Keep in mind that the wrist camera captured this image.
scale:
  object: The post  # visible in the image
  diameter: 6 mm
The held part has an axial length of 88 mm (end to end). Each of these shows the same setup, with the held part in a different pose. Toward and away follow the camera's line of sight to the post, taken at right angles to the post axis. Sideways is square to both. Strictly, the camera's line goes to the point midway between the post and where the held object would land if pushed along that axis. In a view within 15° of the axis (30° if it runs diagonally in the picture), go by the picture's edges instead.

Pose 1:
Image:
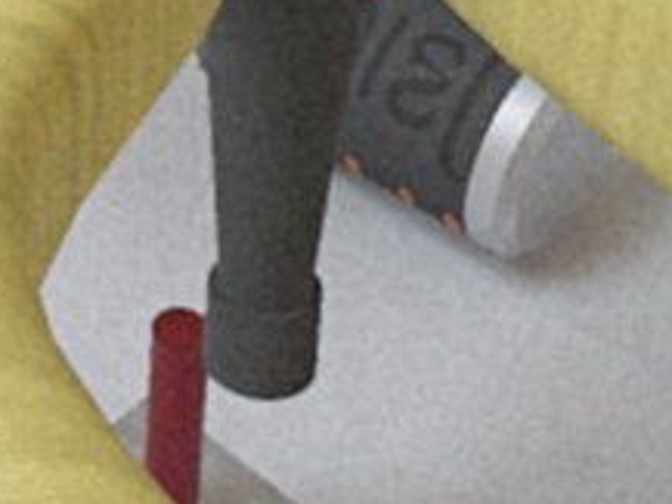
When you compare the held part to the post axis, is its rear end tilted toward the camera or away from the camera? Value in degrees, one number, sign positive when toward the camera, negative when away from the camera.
-9
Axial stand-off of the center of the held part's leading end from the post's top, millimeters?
1.2 mm

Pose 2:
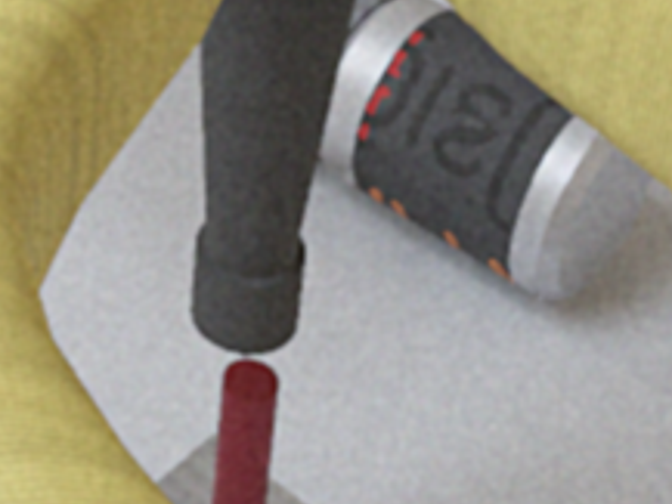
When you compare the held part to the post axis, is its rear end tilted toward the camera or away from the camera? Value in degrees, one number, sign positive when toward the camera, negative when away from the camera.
-2
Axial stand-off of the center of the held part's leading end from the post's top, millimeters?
10.4 mm

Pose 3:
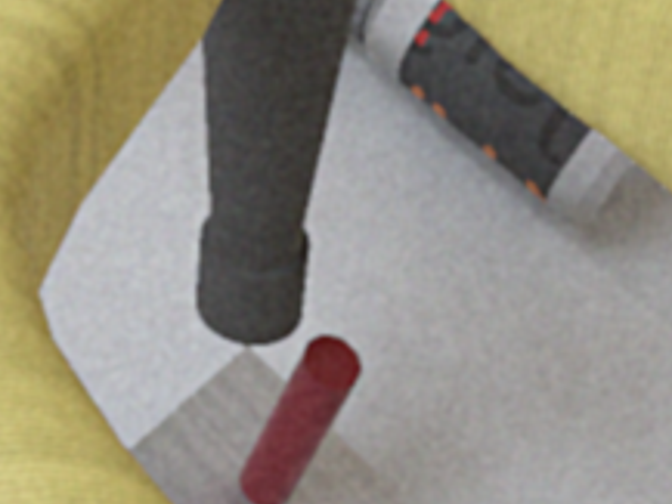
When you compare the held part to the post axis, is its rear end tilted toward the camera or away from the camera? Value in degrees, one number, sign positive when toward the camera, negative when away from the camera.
-8
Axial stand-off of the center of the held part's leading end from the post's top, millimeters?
3.8 mm

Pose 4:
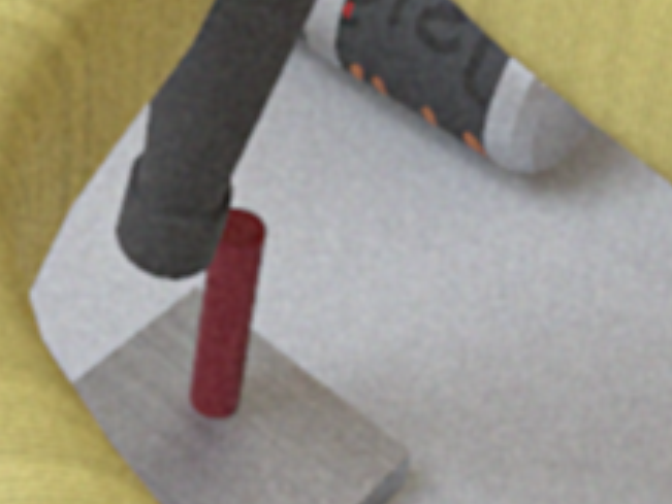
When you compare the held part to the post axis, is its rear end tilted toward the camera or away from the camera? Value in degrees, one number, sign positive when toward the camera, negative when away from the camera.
5
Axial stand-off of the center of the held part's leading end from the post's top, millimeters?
1.6 mm

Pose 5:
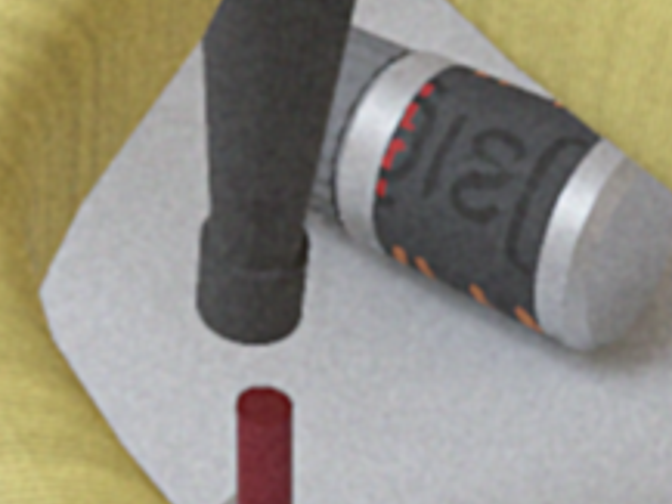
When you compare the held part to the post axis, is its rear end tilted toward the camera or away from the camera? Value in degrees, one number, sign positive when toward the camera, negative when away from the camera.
6
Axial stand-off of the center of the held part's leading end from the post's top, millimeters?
11.6 mm
